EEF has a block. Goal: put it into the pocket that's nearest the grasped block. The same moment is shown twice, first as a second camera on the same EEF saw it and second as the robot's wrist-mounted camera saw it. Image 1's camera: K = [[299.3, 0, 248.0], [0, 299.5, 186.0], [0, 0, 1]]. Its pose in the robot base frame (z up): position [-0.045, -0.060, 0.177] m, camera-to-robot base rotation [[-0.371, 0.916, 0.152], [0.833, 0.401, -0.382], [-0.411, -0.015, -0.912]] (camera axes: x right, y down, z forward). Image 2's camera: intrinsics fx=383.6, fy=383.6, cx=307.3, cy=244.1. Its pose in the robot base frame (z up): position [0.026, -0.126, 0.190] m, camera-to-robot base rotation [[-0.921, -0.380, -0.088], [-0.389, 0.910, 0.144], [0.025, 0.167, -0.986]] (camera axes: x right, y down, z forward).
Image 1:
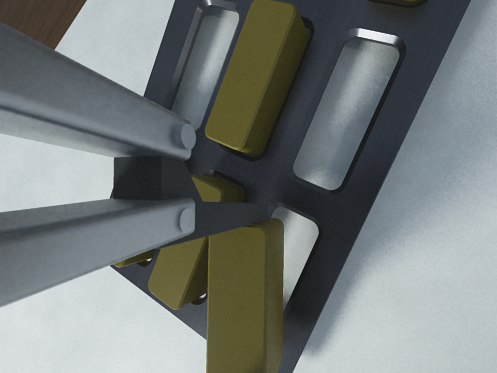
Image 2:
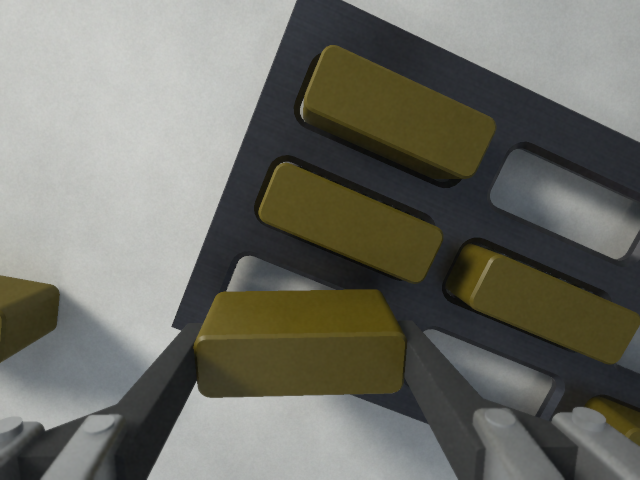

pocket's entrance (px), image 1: (269, 277)
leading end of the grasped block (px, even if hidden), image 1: (259, 288)
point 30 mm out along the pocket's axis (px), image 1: (237, 301)
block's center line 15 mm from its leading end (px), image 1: (248, 301)
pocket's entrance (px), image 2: (306, 310)
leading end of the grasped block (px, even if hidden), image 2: (299, 315)
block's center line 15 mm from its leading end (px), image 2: (300, 339)
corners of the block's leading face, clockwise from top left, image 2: (216, 292), (381, 290), (378, 337), (220, 340)
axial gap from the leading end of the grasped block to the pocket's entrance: 8.2 mm
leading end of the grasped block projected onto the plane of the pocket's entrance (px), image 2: (299, 307)
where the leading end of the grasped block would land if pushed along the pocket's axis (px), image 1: (266, 282)

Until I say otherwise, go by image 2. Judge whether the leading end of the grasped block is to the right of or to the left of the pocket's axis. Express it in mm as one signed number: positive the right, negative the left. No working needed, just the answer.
-2.2

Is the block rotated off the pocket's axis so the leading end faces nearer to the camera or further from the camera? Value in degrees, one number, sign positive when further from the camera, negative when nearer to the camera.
-8

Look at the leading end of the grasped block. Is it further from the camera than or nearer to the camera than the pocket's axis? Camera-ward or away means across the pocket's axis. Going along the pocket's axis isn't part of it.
nearer

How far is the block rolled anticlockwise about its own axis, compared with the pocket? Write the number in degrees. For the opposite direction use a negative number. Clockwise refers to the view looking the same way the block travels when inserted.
+23

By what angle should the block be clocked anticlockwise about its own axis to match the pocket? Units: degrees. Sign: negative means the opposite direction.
-23

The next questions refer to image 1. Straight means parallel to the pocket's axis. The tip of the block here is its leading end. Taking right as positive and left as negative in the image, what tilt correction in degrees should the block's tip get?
8°

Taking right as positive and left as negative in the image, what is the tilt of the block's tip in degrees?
-8°
